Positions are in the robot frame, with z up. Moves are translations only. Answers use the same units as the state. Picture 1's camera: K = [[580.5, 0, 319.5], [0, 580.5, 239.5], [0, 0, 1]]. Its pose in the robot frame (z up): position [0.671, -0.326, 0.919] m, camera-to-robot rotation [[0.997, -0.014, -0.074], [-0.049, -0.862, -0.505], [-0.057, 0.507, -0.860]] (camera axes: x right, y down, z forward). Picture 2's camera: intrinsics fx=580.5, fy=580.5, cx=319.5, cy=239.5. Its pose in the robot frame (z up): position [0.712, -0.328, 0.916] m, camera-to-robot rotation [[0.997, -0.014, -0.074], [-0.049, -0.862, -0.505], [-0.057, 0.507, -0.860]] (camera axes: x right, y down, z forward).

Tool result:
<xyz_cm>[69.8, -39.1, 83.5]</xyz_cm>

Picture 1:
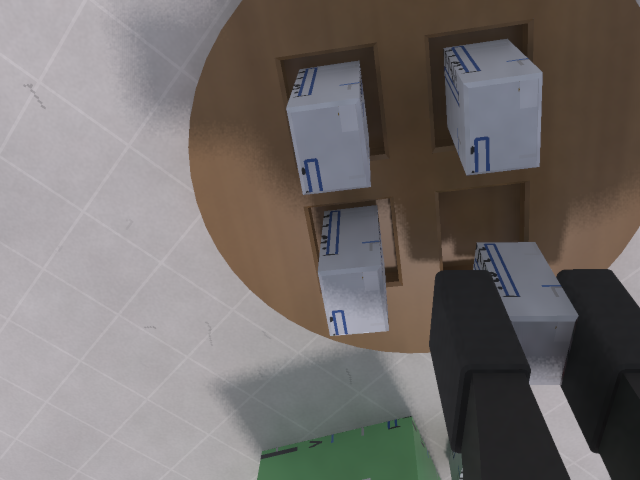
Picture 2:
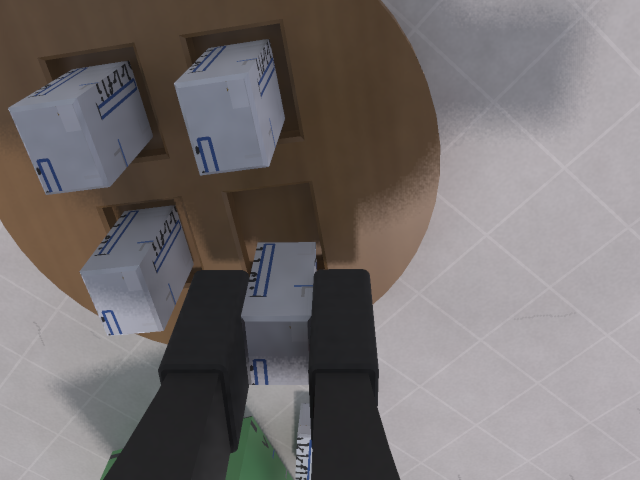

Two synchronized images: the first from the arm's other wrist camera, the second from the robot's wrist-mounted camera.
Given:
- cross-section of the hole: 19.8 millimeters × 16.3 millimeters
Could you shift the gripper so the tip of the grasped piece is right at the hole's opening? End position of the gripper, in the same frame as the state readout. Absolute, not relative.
[69.5, -38.6, 82.9]
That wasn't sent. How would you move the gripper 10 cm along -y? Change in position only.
[0.0, -10.0, 0.0]
